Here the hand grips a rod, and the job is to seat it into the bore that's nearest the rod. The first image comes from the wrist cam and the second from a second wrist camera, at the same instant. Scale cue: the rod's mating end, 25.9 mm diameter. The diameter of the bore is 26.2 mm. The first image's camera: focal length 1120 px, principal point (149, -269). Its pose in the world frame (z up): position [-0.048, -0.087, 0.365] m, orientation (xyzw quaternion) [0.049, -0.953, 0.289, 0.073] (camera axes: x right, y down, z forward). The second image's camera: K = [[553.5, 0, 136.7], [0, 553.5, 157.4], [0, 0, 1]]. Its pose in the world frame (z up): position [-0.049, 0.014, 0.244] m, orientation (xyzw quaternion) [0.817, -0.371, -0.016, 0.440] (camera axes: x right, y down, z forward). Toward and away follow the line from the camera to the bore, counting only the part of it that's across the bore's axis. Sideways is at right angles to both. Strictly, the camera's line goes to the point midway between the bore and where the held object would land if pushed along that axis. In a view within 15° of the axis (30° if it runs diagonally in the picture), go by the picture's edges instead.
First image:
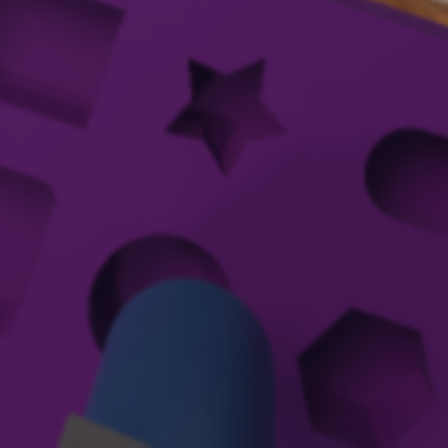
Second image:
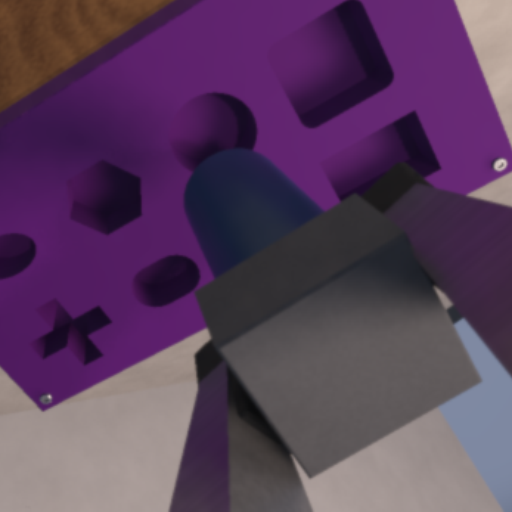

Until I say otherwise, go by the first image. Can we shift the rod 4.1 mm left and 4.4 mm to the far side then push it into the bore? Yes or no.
No. Tilt the rod's back end 6.4 degrees right, pivoting on its tip. Then make that move, and push it straight in.
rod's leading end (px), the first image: (188, 366)
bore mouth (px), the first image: (161, 309)
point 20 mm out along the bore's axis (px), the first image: (162, 366)
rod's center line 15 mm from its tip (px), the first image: (180, 420)
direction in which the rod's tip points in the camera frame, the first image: [0.11, 0.06, 0.99]
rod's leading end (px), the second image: (234, 197)
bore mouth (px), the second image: (213, 135)
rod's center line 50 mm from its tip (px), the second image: (314, 309)
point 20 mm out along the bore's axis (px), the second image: (224, 161)
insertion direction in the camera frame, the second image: [-0.03, -0.38, 0.92]
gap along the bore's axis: 29.2 mm
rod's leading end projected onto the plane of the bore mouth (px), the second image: (215, 153)
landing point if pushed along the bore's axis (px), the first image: (183, 282)
